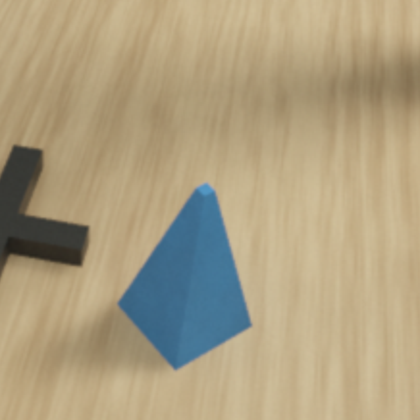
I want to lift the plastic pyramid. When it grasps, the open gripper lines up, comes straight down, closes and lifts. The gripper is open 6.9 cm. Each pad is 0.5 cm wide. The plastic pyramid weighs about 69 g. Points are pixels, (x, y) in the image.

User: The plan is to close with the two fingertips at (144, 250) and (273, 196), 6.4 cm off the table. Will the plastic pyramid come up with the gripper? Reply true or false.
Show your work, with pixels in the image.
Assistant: Way in: clear.
The fingers overlap it by 2.2 cm from their tips.
Width at the pads: 1.7 cm
Once gripped, the pads press on it about 15° from head-on.
Weight: about 69 g
Center of mass: (189, 283), 0.1 cm horizontally from the middle of where it's gripped
The pads can hold that.
Answer: true
